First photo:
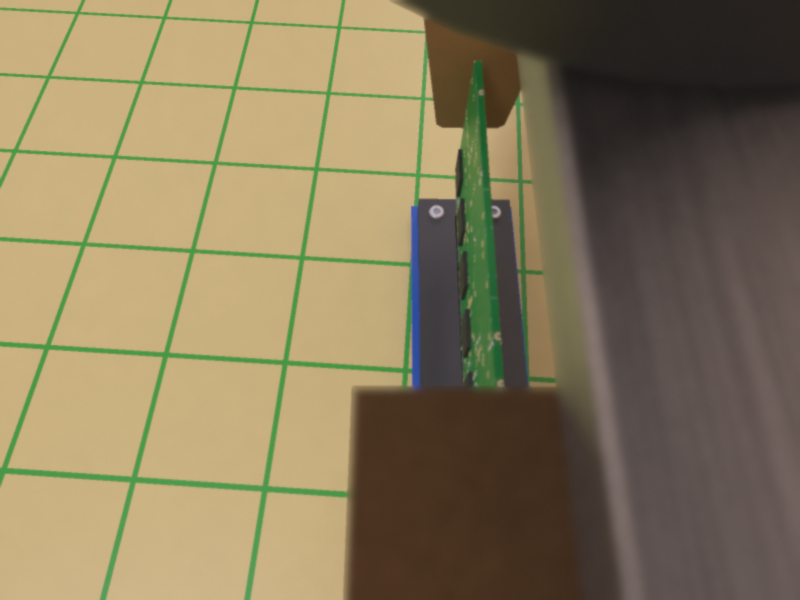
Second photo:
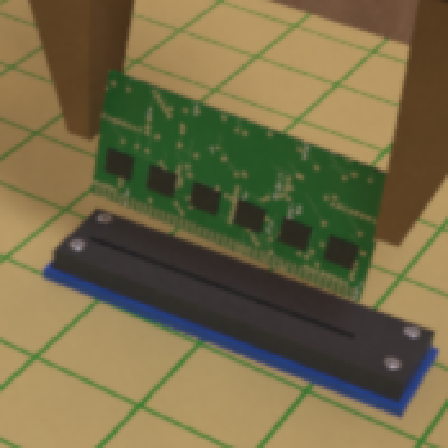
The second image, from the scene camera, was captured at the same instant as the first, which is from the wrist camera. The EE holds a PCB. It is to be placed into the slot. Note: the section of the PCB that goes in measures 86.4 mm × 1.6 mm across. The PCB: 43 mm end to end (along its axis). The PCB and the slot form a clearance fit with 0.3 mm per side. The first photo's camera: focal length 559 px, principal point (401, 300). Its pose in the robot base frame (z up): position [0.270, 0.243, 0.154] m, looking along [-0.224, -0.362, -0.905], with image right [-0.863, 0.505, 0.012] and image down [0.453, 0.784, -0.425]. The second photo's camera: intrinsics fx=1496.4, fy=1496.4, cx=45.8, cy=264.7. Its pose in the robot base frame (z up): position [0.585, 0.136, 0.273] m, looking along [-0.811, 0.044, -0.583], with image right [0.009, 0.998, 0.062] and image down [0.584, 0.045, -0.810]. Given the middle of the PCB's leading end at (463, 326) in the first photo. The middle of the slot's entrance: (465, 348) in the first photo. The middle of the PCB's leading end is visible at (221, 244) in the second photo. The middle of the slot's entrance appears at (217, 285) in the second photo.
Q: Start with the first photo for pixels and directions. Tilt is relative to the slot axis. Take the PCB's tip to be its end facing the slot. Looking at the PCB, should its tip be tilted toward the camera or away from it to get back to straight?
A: toward
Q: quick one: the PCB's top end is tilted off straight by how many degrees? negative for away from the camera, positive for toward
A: +3°
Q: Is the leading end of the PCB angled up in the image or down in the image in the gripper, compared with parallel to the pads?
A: Up
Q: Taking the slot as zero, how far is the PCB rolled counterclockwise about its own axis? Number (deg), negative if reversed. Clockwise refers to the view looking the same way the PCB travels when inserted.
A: 0
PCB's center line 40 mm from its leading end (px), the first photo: (488, 251)
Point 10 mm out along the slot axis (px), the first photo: (469, 335)
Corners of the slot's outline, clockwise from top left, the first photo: (454, 219), (462, 219), (477, 513), (468, 513)
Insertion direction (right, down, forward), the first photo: [-0.01, 0.43, 0.91]
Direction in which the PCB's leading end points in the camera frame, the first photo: [-0.01, 0.38, 0.92]
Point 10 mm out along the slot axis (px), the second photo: (221, 258)
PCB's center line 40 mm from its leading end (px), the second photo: (245, 128)
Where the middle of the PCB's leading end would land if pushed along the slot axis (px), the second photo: (214, 288)
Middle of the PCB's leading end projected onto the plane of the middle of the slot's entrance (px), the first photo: (457, 348)
